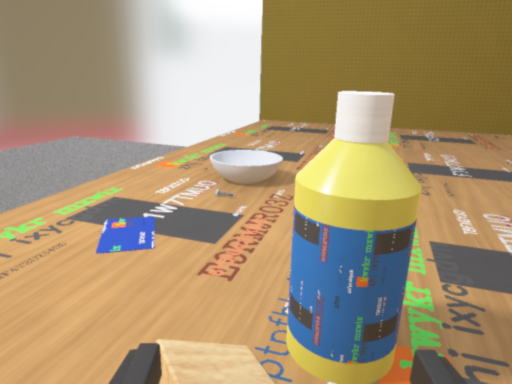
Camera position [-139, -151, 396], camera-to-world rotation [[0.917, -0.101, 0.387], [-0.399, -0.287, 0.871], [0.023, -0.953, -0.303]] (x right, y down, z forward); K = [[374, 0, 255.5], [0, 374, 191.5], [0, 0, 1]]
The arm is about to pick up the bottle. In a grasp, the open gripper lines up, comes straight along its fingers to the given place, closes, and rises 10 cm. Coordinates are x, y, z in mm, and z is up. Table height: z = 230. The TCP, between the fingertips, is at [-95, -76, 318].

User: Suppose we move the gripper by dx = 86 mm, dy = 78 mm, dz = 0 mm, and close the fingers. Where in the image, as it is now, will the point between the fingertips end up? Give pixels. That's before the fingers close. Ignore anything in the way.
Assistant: [357, 222]

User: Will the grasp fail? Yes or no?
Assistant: No

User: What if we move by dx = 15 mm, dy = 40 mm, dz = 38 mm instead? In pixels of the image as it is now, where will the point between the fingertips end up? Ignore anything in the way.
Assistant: [277, 189]

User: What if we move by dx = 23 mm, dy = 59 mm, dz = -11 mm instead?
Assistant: [269, 279]

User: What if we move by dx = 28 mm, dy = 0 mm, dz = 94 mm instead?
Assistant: [410, 5]
